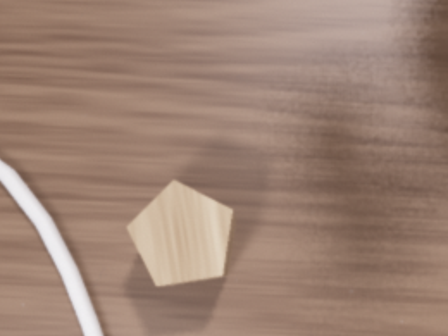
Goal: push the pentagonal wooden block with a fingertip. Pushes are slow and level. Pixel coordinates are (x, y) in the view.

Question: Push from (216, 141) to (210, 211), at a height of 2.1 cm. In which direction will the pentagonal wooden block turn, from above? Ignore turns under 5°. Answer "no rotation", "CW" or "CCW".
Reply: CW
